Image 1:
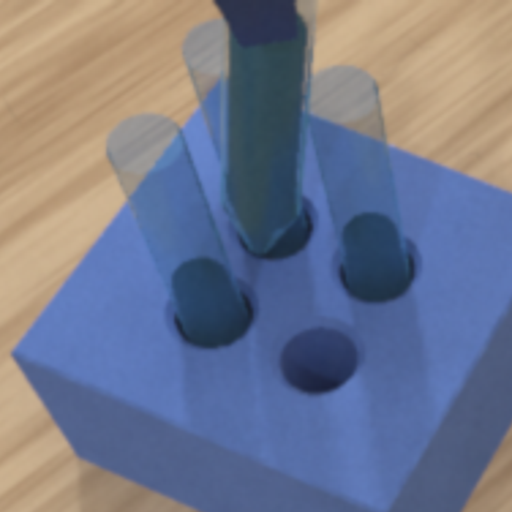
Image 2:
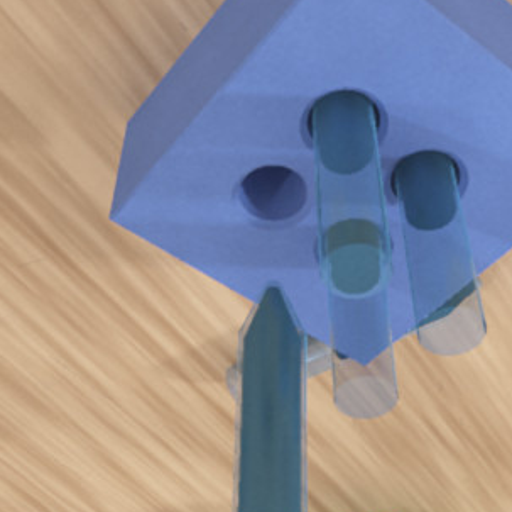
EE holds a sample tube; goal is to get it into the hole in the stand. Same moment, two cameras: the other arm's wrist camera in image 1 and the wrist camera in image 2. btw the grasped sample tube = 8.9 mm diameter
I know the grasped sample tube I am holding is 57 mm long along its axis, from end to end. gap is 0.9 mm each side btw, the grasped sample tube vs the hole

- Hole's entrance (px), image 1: (317, 355)
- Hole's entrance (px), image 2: (273, 197)
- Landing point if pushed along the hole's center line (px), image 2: (273, 181)
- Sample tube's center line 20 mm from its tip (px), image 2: (271, 419)
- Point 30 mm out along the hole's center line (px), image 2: (272, 337)
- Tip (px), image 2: (272, 285)
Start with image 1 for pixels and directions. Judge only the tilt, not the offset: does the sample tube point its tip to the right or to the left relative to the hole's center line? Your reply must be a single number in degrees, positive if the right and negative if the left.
-13
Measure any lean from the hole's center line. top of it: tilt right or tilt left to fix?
left
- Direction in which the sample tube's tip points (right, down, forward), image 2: [0.02, -0.85, 0.53]
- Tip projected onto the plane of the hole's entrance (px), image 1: (295, 359)
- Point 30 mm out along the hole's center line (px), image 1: (272, 203)
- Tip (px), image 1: (258, 246)
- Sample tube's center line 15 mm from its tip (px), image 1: (262, 154)
